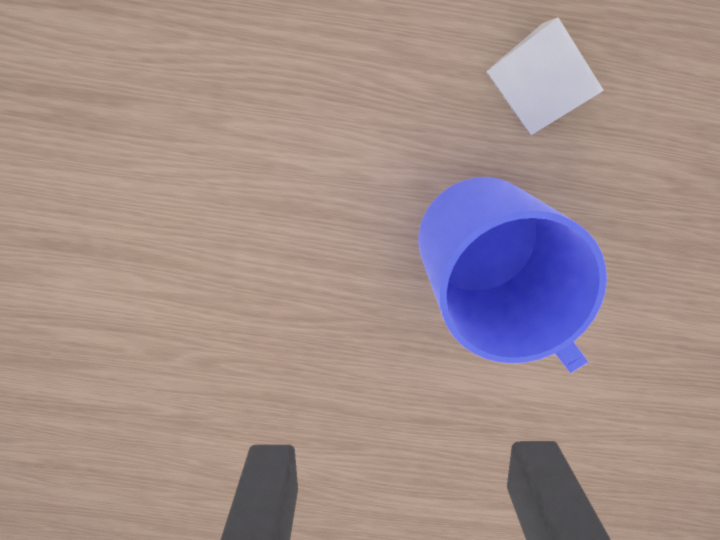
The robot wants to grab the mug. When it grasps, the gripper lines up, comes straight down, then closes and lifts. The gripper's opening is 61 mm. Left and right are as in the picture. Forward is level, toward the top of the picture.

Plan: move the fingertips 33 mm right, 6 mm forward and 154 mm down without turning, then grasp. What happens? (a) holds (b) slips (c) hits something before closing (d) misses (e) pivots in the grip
a

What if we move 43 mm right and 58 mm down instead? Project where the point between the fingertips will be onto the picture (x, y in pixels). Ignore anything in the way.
[497, 360]

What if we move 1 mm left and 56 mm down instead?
[387, 363]
